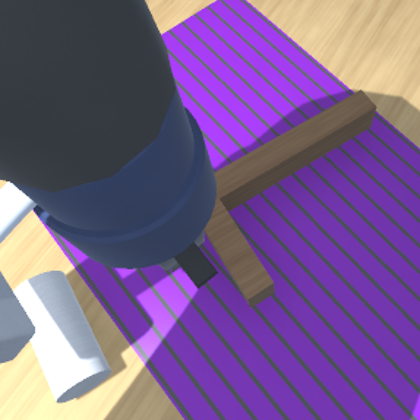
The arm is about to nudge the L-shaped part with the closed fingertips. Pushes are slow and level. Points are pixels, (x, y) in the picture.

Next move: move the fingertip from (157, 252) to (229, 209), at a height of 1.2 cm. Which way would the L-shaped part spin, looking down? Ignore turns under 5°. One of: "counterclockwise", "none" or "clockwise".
none
